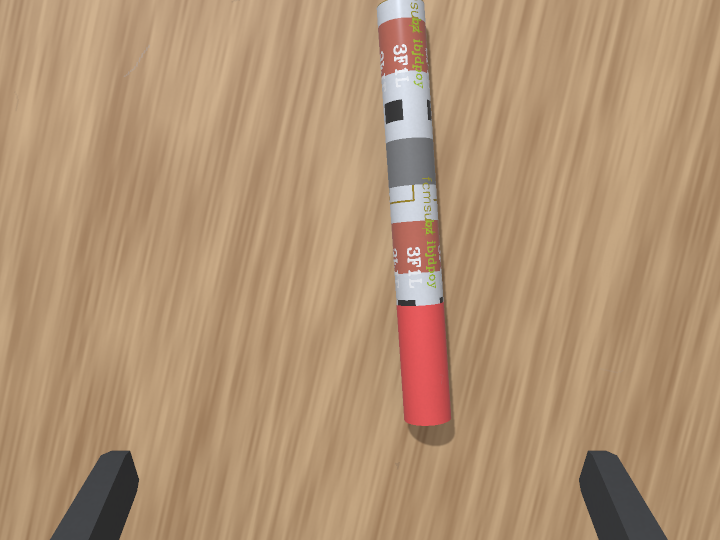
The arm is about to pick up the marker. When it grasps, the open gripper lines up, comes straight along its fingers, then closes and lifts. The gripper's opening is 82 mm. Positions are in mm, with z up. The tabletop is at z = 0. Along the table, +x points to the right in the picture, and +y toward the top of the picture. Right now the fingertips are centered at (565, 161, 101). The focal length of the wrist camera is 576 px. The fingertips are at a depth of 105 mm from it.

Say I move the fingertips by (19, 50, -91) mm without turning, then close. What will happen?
It's held firmly, and lifts cleanly.

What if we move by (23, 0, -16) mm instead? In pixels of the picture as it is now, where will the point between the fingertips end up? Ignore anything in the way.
(466, 436)
